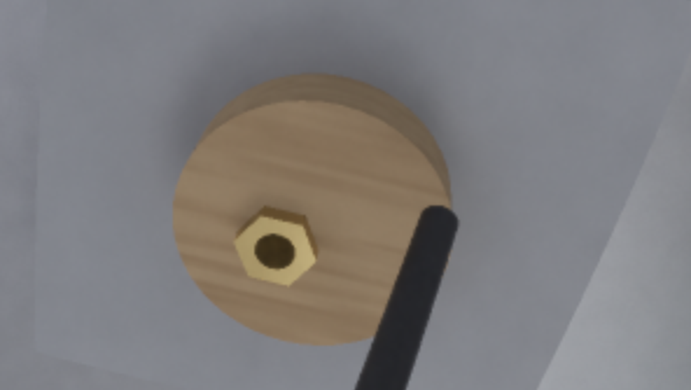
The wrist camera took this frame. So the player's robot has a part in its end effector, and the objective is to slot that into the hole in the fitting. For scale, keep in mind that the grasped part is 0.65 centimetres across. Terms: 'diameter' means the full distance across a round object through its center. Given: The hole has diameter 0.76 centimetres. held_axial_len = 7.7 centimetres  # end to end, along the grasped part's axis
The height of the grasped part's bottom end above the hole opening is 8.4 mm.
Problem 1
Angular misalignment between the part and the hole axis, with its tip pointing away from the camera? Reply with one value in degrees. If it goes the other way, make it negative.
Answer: -11
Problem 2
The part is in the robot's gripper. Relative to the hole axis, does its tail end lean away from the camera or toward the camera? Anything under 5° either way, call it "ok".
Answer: away
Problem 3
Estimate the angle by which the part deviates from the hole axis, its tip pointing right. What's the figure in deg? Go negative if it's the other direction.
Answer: 11
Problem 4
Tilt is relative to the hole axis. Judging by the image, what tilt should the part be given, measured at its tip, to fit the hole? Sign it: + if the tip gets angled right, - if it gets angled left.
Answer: -11°
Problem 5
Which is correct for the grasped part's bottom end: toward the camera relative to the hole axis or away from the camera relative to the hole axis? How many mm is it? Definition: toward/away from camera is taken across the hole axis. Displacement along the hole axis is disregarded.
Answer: 15.9 mm toward
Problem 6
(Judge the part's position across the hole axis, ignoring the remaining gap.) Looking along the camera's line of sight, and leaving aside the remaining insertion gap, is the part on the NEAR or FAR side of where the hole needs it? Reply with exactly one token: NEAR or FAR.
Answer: NEAR
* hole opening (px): [274, 251]
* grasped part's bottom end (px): [439, 221]
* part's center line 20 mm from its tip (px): [410, 304]
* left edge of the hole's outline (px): [254, 248]
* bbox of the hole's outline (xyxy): [254, 233, 295, 269]
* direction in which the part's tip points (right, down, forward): [0.30, -0.69, 0.66]
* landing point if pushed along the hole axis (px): [438, 197]
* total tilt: 15°
